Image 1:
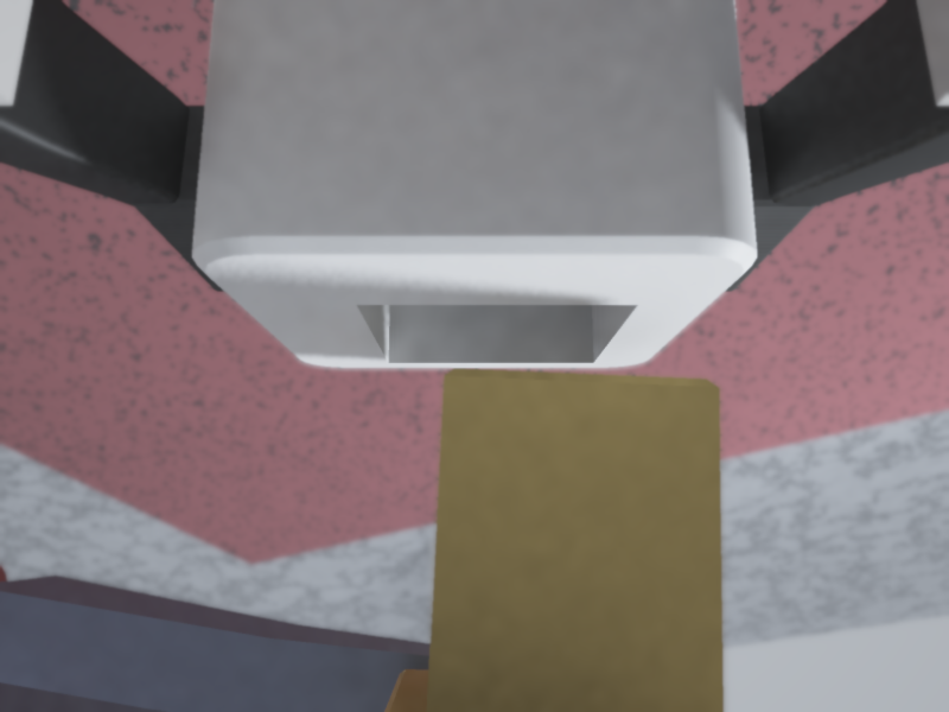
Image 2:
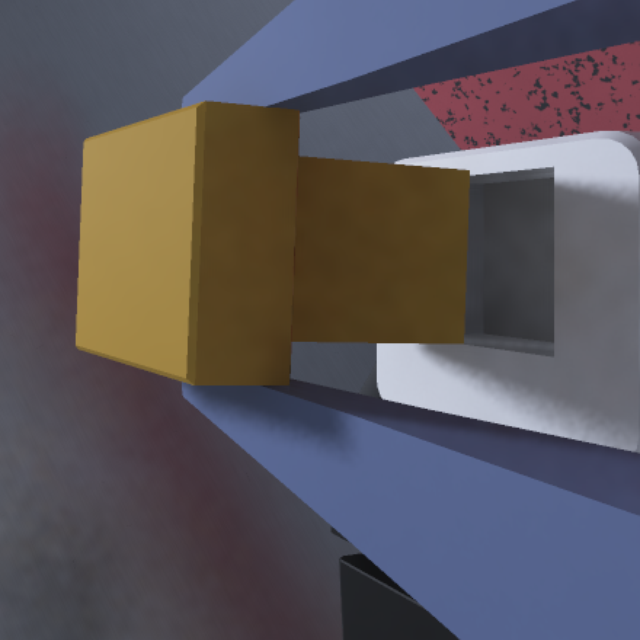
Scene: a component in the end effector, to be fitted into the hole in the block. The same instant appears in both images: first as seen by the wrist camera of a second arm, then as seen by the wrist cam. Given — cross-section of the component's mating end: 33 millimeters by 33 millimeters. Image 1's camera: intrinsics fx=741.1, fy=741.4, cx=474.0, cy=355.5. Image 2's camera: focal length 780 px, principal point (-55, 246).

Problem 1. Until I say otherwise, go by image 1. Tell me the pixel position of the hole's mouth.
(493, 338)
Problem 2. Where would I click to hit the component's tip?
(565, 389)
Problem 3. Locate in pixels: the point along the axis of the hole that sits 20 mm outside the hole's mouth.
(494, 480)
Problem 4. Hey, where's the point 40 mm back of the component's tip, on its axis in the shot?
(558, 688)
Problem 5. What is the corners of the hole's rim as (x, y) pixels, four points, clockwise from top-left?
(356, 305), (638, 305), (593, 362), (388, 362)
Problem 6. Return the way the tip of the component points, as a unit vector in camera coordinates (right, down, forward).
[0.04, -0.98, 0.17]
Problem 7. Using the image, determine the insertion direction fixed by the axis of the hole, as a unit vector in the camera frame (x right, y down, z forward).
[0.00, -0.98, 0.21]
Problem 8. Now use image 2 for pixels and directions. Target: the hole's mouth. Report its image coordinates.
(471, 260)
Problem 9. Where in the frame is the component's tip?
(401, 256)
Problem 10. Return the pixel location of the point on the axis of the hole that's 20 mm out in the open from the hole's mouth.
(385, 260)
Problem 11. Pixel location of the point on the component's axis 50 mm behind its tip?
(189, 246)
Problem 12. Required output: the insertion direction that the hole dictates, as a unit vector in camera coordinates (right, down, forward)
[0.98, 0.00, 0.20]
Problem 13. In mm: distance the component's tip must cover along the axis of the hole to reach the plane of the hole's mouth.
7.2 mm
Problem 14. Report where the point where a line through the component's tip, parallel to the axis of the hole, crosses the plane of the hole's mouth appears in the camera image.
(430, 256)
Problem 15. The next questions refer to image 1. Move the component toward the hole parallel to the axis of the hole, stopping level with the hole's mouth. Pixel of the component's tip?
(563, 339)
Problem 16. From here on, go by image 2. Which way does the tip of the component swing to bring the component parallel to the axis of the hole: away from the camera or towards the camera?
towards
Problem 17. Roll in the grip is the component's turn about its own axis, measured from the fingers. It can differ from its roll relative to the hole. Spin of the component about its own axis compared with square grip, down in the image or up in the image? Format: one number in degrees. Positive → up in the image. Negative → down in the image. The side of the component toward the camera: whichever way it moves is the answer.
0
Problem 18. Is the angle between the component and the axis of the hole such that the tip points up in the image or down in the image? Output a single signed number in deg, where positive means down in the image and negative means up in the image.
+2
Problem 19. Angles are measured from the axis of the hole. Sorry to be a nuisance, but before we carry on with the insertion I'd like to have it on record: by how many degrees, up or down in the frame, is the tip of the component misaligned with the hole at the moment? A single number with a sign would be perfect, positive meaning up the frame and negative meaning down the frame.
-2°
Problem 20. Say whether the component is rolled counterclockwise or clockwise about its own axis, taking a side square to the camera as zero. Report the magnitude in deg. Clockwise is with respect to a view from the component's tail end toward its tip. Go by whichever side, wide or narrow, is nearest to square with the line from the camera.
counterclockwise, 2 degrees
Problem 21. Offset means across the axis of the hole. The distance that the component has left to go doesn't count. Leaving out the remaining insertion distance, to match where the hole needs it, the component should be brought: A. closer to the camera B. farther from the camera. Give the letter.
A
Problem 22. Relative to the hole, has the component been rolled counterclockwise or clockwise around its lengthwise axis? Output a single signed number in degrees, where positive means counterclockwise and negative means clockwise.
0
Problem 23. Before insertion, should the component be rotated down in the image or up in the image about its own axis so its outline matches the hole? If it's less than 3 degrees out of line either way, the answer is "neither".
neither
